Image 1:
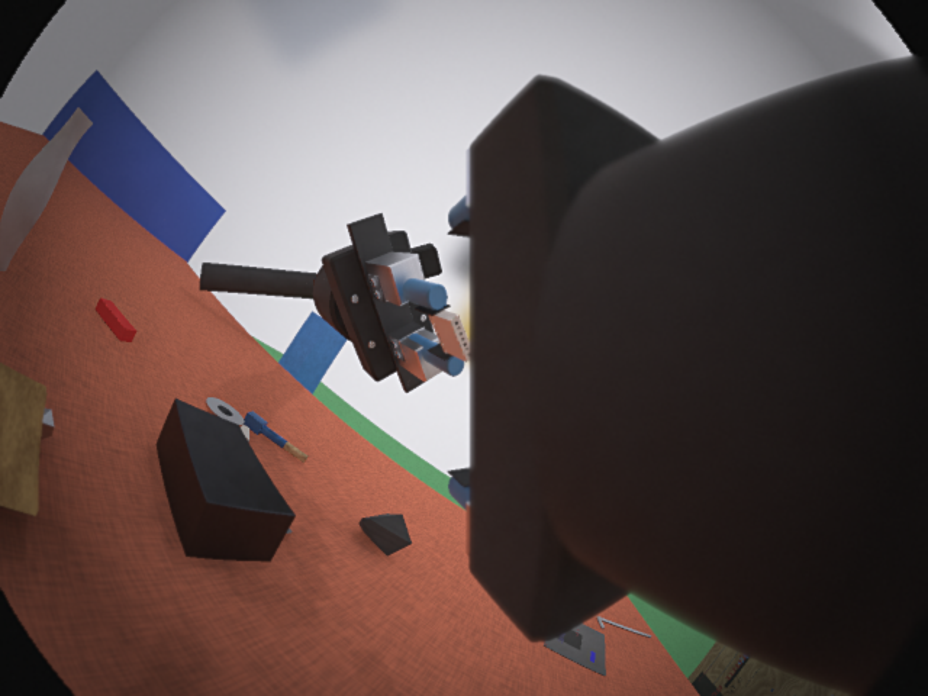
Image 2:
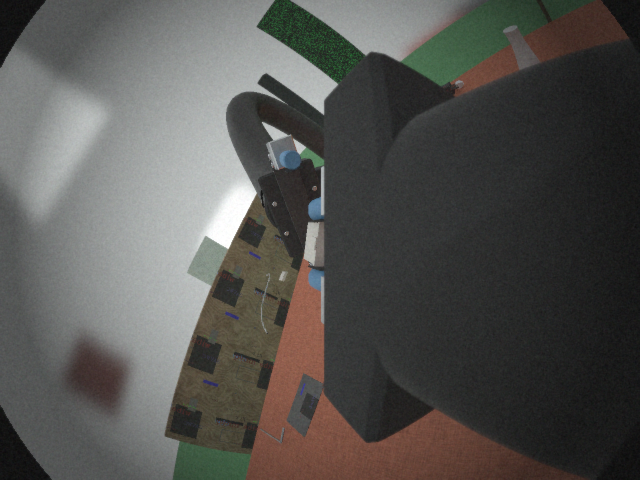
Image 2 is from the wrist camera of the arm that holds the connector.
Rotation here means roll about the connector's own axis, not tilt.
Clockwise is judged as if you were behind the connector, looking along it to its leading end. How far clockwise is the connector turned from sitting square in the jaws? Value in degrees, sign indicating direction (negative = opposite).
6
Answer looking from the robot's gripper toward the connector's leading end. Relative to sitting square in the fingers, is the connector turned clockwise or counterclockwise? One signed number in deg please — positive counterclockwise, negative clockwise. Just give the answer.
-6
